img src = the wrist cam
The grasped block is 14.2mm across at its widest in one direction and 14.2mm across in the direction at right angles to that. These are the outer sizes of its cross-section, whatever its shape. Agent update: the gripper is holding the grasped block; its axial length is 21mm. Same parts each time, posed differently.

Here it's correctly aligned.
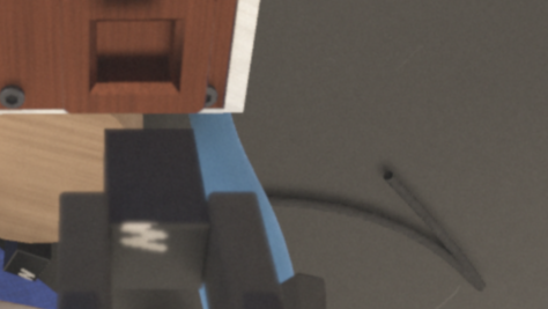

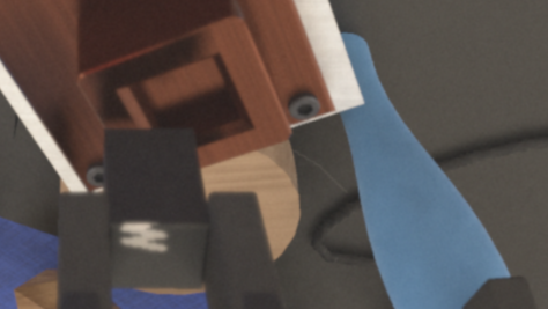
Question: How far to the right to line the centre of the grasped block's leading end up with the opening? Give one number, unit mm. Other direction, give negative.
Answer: 7.9
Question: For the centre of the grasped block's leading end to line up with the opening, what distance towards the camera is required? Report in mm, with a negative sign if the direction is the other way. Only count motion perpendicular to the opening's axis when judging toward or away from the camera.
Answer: 2.4
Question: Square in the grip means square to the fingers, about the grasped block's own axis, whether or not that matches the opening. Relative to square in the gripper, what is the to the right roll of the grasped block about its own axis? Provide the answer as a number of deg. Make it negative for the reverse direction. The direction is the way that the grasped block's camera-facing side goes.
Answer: 0
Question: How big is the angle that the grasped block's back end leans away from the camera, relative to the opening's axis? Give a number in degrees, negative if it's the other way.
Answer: 0

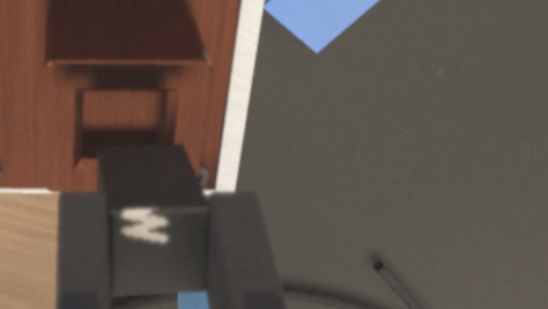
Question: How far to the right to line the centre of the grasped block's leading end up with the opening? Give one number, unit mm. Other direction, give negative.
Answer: -1.2
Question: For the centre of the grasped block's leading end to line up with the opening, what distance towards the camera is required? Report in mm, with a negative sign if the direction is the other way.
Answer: 2.0
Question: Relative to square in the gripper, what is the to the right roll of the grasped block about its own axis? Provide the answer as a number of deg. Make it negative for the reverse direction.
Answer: -1
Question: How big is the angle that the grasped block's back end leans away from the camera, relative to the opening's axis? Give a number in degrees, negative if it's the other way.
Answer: -10

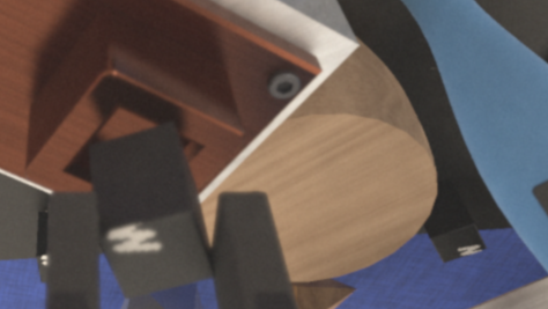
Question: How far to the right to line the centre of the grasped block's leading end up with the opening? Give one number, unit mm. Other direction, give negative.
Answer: -1.7
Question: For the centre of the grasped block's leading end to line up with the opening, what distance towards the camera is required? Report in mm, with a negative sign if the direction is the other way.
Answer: -4.6
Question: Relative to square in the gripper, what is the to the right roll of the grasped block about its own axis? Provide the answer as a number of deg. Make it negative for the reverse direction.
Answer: -19
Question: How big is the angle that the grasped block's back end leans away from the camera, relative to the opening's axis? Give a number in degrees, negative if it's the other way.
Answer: -3

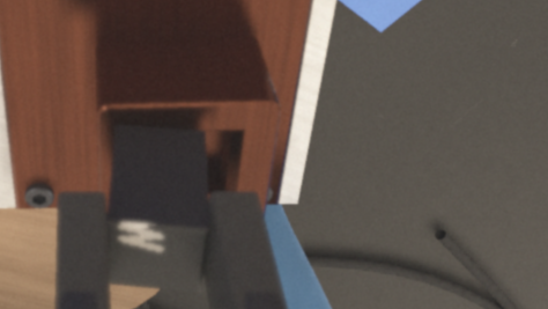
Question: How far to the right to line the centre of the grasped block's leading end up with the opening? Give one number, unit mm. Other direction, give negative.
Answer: 4.2
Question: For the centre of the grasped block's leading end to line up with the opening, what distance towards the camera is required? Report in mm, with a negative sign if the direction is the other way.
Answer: -4.8
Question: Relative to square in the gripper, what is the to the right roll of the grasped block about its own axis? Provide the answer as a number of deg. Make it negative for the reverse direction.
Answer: 0
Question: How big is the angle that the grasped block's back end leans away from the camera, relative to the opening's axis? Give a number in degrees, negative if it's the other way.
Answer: 0
